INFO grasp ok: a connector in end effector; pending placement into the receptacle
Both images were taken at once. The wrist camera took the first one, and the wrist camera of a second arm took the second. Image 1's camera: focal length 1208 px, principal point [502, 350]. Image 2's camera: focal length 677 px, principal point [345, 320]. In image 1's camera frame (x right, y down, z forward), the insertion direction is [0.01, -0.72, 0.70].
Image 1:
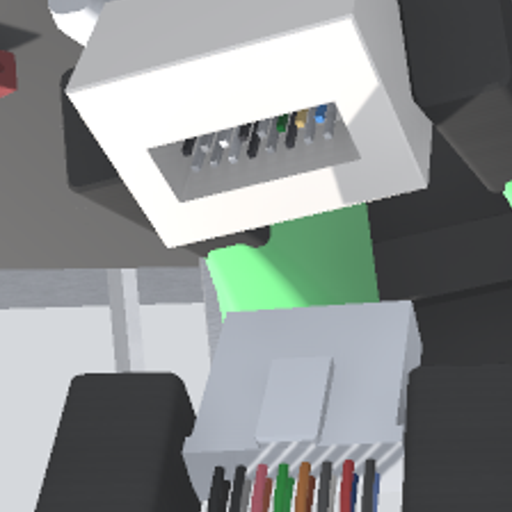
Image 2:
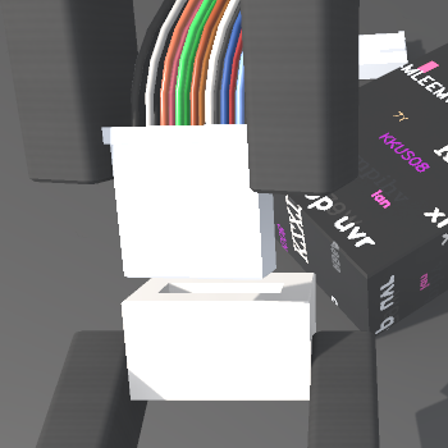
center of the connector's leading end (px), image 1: [325, 327]
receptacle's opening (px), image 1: [254, 154]
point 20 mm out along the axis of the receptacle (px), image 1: [218, 296]
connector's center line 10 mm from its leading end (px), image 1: [311, 398]
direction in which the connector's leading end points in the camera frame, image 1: [0.03, -0.71, 0.71]
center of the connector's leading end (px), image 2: [201, 274]
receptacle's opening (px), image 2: [222, 287]
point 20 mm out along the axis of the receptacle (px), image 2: [216, 161]
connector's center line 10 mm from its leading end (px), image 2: [195, 199]
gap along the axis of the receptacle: 6.4 mm
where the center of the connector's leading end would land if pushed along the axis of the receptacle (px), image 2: [204, 319]
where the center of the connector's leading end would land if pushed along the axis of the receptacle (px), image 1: [332, 285]
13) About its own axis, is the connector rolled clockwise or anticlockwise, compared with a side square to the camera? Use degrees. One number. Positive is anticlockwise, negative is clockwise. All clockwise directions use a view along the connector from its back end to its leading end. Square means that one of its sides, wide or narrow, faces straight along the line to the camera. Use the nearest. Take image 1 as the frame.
20
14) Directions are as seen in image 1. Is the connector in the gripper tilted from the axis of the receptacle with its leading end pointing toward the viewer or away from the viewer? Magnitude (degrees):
0°
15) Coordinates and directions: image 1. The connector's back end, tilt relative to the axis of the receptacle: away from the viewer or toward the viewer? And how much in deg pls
0°
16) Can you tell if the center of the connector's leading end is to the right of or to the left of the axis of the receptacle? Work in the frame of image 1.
right
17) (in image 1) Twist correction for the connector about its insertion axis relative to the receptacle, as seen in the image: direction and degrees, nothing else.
counterclockwise 10°
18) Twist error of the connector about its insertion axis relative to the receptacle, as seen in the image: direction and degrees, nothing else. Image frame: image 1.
clockwise 10°
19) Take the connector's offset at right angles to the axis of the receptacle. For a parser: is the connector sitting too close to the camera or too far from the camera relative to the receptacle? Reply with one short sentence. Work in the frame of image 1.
It is too far from the camera.
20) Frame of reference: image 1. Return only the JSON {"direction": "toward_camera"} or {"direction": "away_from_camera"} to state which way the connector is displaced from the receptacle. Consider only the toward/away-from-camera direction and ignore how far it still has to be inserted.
{"direction": "away_from_camera"}
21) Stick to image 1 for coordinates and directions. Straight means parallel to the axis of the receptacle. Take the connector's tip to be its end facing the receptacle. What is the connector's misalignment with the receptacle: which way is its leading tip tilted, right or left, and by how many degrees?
Right, 2 degrees
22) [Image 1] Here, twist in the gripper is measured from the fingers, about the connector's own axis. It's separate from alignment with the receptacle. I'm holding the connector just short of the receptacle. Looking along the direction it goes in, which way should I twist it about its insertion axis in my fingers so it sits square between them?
Clockwise
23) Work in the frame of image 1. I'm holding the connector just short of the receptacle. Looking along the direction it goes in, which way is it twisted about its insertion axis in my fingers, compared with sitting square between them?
Counterclockwise
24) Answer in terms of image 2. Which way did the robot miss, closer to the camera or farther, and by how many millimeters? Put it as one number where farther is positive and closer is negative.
-17.8 mm
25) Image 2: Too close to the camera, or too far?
Too close.
